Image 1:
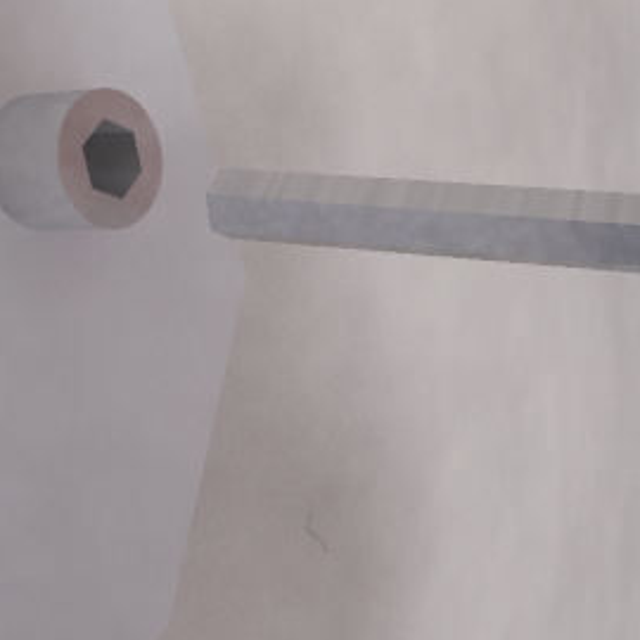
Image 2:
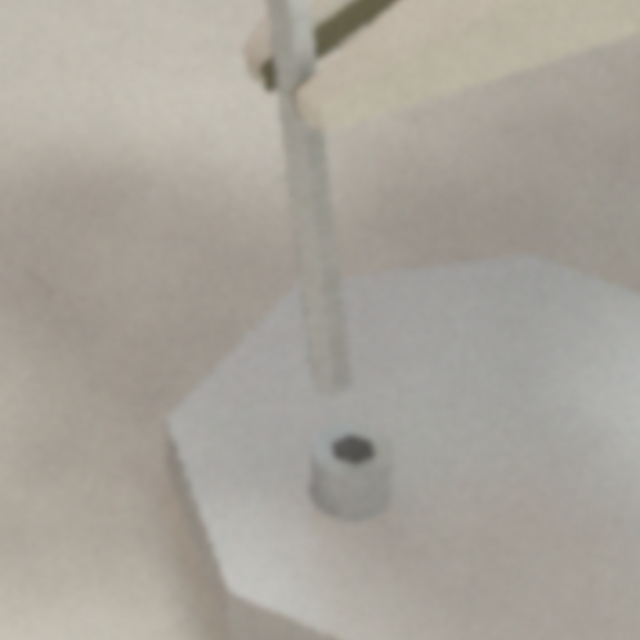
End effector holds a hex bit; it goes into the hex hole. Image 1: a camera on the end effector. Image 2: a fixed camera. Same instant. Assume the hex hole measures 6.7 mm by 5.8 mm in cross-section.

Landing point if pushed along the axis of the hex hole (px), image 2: (329, 429)
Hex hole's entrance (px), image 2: (353, 449)
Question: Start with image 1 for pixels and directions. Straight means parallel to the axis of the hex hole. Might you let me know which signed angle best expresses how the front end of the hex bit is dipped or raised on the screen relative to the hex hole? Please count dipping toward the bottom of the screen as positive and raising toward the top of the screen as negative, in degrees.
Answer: -5°
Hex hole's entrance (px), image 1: (113, 159)
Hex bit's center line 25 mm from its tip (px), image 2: (314, 229)
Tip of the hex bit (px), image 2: (332, 385)
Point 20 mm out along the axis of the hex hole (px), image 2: (360, 336)
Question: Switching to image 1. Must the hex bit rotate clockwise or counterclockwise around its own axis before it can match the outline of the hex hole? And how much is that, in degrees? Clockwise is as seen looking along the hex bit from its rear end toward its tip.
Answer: 0 degrees
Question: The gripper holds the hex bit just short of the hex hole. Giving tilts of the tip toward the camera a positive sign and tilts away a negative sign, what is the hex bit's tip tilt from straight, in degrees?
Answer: +9°
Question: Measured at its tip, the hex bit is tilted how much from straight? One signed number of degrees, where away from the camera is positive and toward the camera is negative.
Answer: -9°
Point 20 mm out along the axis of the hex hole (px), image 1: (322, 150)
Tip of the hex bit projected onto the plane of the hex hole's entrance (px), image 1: (147, 204)
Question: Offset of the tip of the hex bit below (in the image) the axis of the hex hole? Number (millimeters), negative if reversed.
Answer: 3.8
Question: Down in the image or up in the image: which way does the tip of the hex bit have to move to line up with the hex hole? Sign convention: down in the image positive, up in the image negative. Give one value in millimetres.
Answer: -3.8
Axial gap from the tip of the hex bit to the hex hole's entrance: 7.9 mm
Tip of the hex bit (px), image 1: (222, 203)
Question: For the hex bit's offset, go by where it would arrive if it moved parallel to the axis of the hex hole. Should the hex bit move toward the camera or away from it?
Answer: toward
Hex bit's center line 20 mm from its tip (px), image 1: (458, 220)
